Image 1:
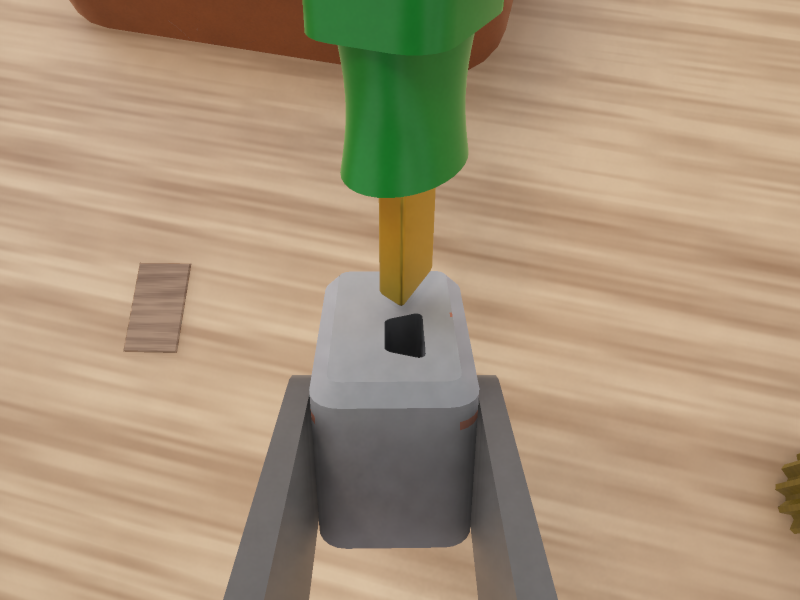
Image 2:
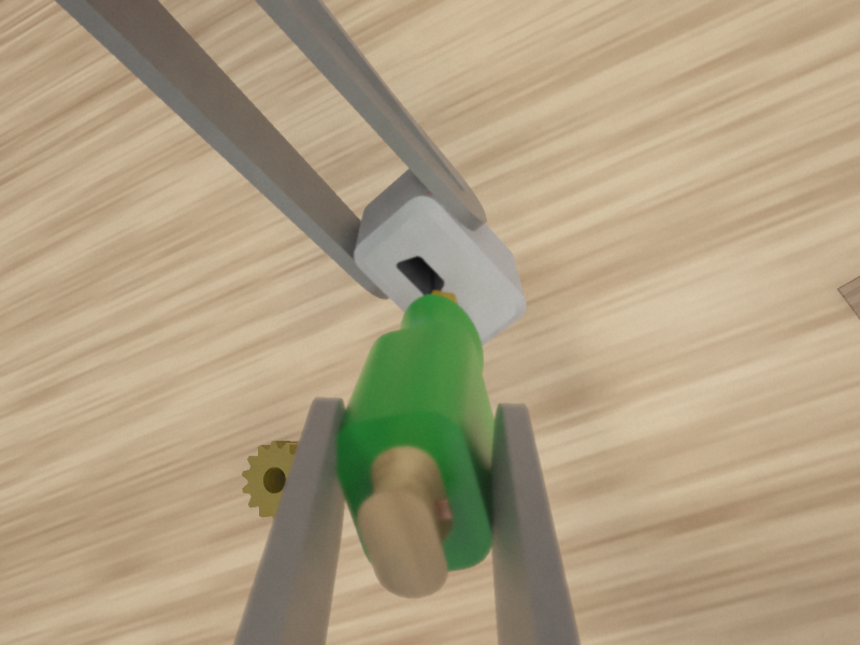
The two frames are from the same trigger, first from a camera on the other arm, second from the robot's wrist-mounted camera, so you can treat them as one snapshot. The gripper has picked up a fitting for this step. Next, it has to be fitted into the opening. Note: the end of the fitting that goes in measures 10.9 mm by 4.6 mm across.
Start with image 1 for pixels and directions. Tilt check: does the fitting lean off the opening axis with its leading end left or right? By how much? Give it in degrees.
left, 1 deg
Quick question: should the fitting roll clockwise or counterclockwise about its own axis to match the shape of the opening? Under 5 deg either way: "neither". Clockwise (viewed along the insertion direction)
counterclockwise
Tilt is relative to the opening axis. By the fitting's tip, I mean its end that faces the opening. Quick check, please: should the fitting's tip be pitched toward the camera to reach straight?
Yes
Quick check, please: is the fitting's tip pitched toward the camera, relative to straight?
No
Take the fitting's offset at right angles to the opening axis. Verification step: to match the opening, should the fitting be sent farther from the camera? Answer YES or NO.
NO
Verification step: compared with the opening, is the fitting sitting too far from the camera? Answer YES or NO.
YES
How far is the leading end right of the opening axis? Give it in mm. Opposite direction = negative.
-0.1
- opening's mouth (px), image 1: (404, 334)
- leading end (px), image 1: (404, 283)
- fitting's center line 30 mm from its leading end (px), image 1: (407, 80)
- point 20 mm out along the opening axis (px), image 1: (404, 197)
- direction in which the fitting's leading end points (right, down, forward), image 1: [-0.01, 0.80, 0.60]
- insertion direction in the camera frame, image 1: [0.00, 0.88, 0.48]
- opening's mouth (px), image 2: (423, 276)
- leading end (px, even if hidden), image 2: (449, 311)
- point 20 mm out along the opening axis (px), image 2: (422, 321)
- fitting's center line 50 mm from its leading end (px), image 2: (425, 433)
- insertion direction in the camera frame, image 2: [0.00, -0.47, 0.88]
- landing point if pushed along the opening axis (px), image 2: (448, 304)
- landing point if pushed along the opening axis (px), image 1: (404, 305)
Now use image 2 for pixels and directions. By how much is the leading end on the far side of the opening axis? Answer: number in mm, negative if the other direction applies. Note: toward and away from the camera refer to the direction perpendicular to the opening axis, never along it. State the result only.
6.5
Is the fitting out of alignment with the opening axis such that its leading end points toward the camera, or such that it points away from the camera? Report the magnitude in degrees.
away, 6 deg
